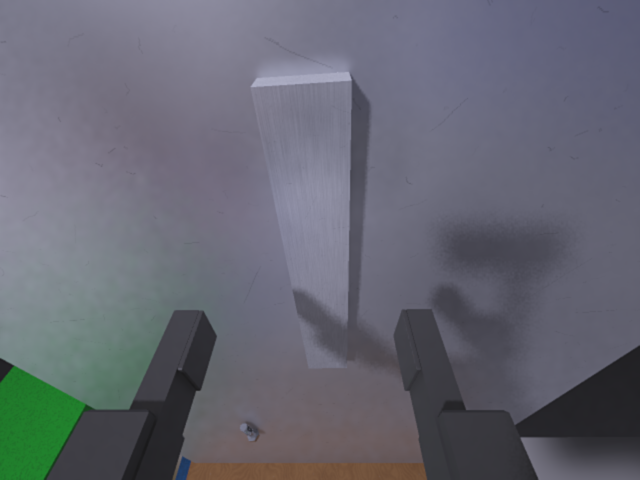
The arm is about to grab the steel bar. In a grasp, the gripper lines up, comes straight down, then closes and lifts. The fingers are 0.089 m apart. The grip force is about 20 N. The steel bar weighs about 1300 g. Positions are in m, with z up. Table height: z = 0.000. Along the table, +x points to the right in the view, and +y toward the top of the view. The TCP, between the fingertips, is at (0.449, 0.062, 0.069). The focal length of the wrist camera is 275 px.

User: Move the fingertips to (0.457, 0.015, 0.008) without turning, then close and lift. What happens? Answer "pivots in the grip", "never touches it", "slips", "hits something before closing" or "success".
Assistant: success

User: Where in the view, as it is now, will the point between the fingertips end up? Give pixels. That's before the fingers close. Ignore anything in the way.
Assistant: (320, 283)

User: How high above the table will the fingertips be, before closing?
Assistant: 0.008 m

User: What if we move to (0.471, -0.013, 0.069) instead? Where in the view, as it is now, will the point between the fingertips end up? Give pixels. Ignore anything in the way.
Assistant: (340, 383)

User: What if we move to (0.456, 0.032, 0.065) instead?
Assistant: (317, 344)
